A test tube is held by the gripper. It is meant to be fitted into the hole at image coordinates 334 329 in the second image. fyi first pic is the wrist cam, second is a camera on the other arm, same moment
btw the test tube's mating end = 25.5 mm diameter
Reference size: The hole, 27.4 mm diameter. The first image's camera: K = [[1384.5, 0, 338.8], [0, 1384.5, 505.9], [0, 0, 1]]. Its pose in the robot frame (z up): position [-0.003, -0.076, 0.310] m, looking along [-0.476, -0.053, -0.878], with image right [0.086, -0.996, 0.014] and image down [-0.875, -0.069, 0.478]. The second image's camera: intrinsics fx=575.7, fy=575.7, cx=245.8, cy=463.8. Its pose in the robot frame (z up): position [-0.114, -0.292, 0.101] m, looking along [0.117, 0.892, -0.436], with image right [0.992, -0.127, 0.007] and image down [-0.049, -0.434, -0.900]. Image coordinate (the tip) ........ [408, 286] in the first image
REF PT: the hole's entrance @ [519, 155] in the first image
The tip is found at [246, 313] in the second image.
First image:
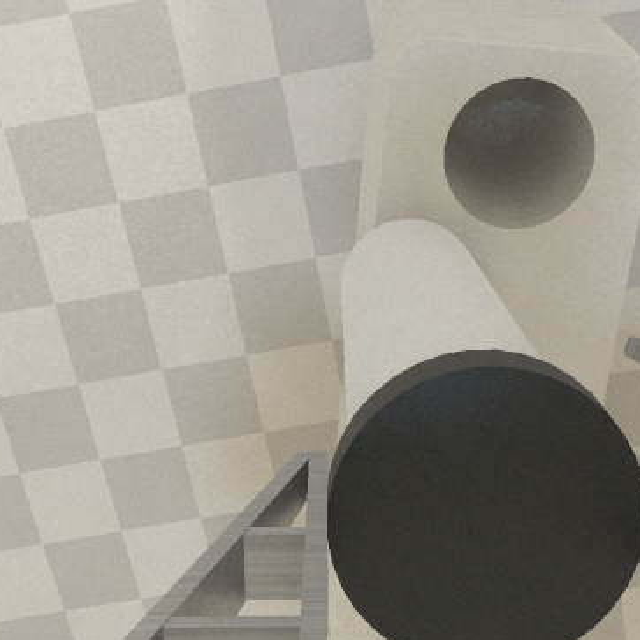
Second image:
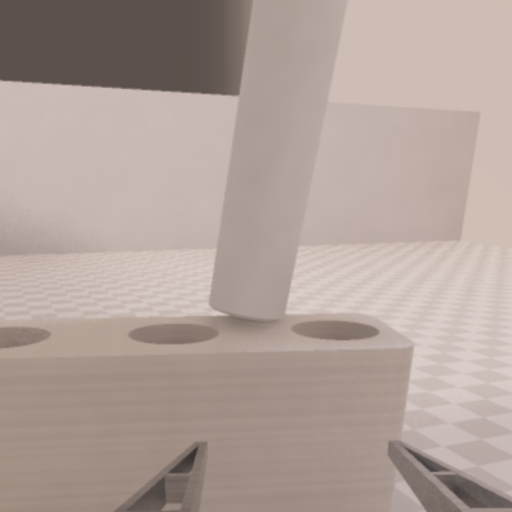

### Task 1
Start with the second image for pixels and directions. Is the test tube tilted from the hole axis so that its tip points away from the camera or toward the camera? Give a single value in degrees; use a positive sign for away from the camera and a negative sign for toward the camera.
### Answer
-3

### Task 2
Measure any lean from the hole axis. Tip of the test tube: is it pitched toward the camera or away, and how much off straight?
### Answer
Toward, 3°

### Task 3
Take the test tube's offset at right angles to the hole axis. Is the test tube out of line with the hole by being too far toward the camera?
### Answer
No

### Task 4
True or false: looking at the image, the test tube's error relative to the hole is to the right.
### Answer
False

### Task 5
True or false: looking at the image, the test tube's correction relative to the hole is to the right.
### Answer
True

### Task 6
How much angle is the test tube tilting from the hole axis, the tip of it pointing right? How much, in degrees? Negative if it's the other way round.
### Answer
-9
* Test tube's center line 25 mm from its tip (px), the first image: [416, 311]
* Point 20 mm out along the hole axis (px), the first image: [534, 185]
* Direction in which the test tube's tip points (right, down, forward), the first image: [-0.01, -0.32, 0.95]
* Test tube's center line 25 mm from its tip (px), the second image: [260, 232]
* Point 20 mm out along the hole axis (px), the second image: [339, 261]
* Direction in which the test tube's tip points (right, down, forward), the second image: [-0.18, 0.90, 0.39]
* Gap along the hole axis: 2.1 mm
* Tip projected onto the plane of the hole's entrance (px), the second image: [246, 319]
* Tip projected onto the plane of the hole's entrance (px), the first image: [408, 282]

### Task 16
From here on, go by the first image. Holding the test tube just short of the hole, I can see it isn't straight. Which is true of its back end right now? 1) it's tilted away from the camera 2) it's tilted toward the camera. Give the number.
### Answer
2
